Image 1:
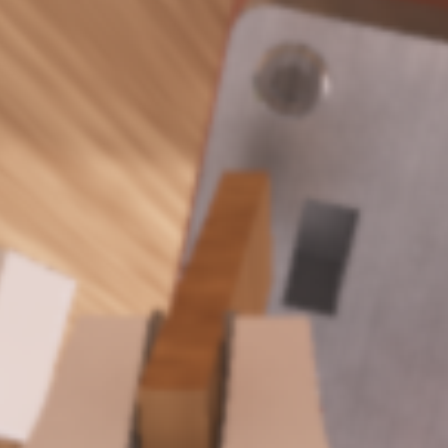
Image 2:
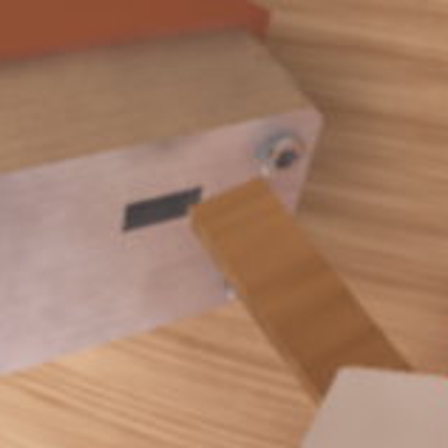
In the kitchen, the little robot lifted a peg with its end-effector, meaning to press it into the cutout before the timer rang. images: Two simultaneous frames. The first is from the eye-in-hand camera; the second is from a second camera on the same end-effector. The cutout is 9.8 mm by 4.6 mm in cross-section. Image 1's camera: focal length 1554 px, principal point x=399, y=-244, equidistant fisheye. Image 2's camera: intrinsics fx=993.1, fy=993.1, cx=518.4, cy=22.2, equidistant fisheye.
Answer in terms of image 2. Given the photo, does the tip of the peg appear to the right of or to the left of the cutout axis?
Right
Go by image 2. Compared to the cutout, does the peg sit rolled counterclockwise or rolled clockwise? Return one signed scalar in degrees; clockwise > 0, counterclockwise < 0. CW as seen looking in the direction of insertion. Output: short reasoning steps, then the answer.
Across its tip, its midline runs from x=189, y=217 to x=261, y=185
Matched to the cutout, that would run from x=190, y=211 to x=260, y=192
So it's rolled about 14° counterclockwise
So: -14
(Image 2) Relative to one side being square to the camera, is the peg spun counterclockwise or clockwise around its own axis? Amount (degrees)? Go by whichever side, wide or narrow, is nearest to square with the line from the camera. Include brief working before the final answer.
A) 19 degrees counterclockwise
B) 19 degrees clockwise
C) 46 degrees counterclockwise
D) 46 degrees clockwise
Across its tip, its midline runs from x=189, y=217 to x=261, y=185
Square to the camera, that would run from x=192, y=225 to x=259, y=178
So it's rolled about 19° clockwise
So: B
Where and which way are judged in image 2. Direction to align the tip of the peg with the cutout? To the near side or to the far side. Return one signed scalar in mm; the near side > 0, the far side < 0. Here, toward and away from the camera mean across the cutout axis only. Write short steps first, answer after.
Image 2: tip at x=225, y=201, cutout at x=162, y=209
Image 1: tip at x=248, y=224, cutout at x=320, y=258
Let g be the gap along the axis, d the offset away from image 2's camera, and s the offset to the right in image 2
s ≈ 6.3 mm
In image 2 it looks 2.9 mm out along the axis: 0.81 g + 0.58 d - 0.02 s = 2.9
In image 1 it looks -5.9 mm across the axis (right is positive): 0.89 d - 0.45 s = -5.9
Solving: g = 6.2 mm, d = -3.4 mm
So: -3.4
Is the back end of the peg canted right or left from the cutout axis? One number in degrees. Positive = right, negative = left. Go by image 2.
0
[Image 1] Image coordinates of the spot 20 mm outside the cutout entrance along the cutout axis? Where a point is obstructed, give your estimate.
x=306, y=352
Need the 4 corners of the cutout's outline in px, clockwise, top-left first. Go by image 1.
x=305, y=197, x=360, y=209, x=335, y=317, x=280, y=305
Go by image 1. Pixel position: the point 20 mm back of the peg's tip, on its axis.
x=220, y=318
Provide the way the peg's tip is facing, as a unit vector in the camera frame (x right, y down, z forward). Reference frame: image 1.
[0.00, -0.02, 1.00]
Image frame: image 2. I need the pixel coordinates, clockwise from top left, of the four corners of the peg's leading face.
x=188, y=207, x=261, y=175, x=261, y=196, x=190, y=227
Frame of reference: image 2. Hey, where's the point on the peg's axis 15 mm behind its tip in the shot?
x=300, y=304
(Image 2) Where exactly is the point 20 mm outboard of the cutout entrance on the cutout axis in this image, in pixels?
x=252, y=343
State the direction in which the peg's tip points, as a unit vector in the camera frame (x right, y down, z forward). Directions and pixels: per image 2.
[-0.64, -0.58, 0.51]
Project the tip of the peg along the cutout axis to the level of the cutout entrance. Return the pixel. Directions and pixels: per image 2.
x=199, y=163
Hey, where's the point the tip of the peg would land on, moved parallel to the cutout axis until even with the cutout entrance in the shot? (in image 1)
x=255, y=201
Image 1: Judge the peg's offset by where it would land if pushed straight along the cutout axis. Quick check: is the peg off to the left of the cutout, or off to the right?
It's off to the left.
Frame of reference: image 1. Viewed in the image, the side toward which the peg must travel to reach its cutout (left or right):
Right
